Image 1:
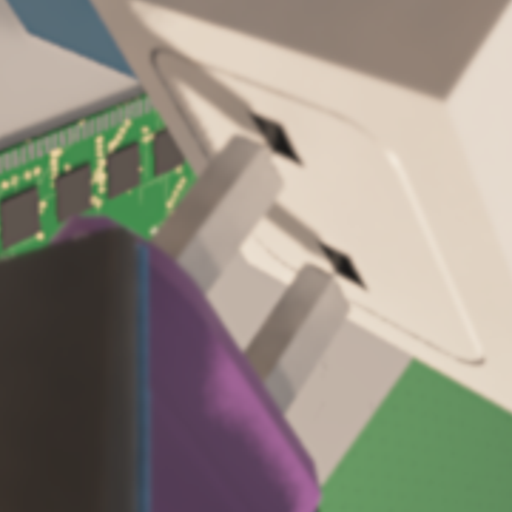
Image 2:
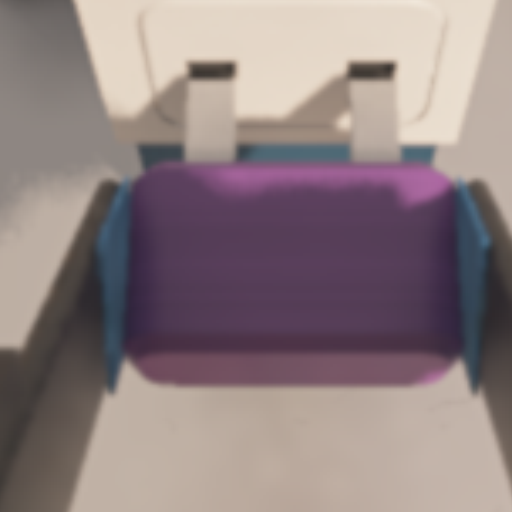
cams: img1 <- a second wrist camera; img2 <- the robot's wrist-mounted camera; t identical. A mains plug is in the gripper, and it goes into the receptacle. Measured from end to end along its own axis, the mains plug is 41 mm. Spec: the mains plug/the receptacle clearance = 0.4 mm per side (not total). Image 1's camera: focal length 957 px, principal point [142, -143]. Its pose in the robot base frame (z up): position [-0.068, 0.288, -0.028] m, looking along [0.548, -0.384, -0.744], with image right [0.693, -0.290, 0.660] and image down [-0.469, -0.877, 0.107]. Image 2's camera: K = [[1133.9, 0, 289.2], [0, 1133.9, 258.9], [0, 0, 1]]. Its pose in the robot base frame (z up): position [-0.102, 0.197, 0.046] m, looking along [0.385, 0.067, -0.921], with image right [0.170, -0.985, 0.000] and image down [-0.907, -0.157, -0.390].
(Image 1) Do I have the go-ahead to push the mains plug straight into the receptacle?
Yes. It's lined up and straight, so guide it straight in.
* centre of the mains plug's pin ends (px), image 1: [297, 222]
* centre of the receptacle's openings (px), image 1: [311, 205]
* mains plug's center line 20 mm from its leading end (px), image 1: [181, 388]
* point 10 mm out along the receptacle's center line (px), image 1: [257, 282]
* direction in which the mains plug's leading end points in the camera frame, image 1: [0.63, -0.61, 0.47]
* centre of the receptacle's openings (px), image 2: [291, 69]
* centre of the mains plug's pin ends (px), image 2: [292, 85]
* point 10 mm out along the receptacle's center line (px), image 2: [291, 133]
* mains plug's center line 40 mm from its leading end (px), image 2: [293, 363]
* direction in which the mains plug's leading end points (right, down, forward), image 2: [0.00, -0.92, 0.39]
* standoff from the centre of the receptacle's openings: 2.4 mm
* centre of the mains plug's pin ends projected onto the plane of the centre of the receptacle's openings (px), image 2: [292, 70]
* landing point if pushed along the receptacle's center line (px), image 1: [310, 205]
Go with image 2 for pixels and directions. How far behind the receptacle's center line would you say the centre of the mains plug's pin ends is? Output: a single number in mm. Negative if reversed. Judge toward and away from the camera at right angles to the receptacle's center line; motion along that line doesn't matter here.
0.2
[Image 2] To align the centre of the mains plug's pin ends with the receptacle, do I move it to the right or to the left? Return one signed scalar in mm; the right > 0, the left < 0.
-0.1
